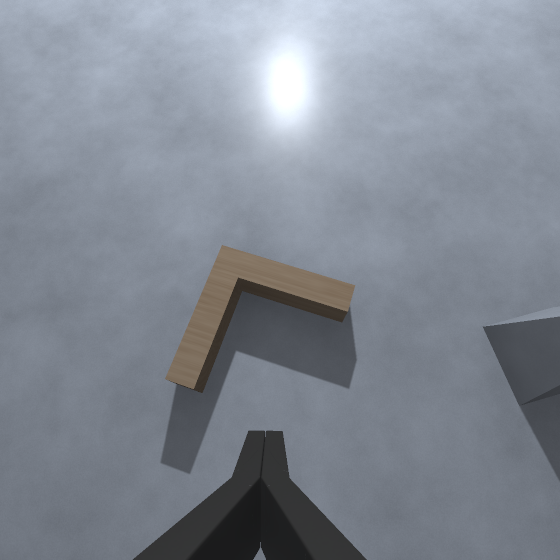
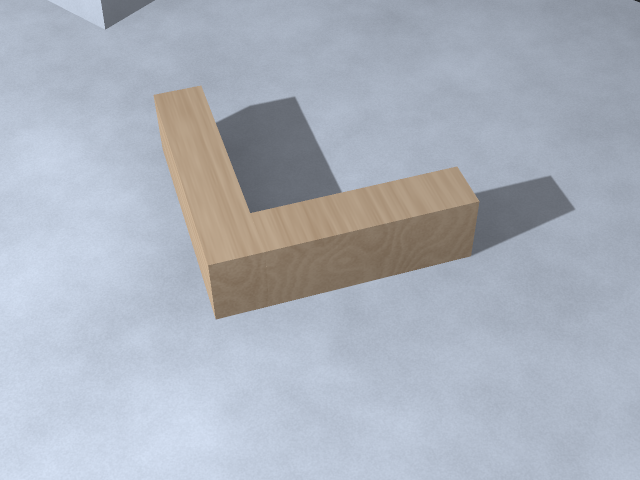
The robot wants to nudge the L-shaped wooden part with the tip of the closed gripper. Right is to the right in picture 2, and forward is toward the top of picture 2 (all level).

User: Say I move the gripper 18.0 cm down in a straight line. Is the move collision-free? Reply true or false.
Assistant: false
